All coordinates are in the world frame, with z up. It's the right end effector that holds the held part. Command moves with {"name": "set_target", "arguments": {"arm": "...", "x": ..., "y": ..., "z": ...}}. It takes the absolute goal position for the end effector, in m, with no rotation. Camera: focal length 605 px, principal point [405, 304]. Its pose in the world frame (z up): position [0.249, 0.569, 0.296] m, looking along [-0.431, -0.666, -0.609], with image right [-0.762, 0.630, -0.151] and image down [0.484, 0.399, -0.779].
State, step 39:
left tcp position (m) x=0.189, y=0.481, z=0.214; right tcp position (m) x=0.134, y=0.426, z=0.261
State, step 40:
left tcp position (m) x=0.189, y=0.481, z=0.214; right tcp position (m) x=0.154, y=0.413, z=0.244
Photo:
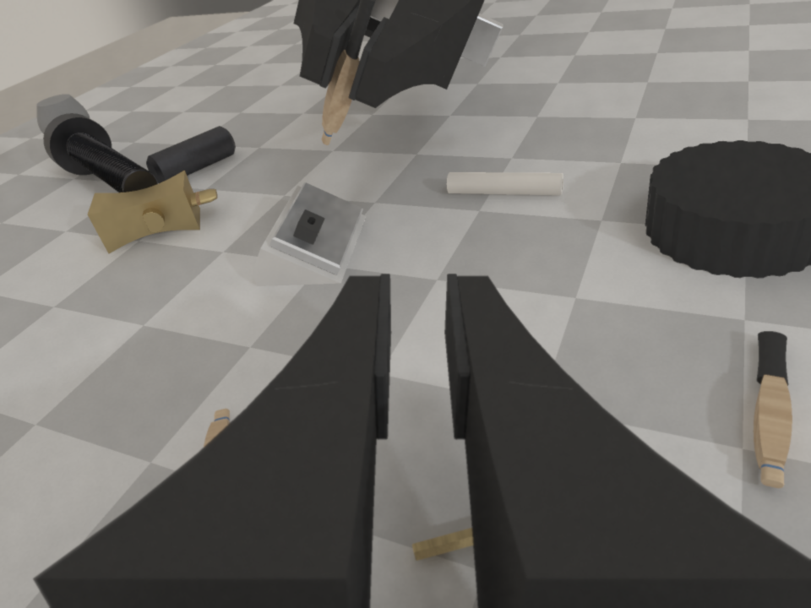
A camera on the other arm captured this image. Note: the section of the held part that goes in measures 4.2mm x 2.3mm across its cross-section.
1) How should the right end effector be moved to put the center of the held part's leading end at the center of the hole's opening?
{"name": "set_target", "arguments": {"arm": "right", "x": 0.165, "y": 0.410, "z": 0.218}}
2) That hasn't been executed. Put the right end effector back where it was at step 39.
{"name": "set_target", "arguments": {"arm": "right", "x": 0.134, "y": 0.426, "z": 0.261}}
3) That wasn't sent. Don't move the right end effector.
{"name": "set_target", "arguments": {"arm": "right", "x": 0.154, "y": 0.413, "z": 0.244}}
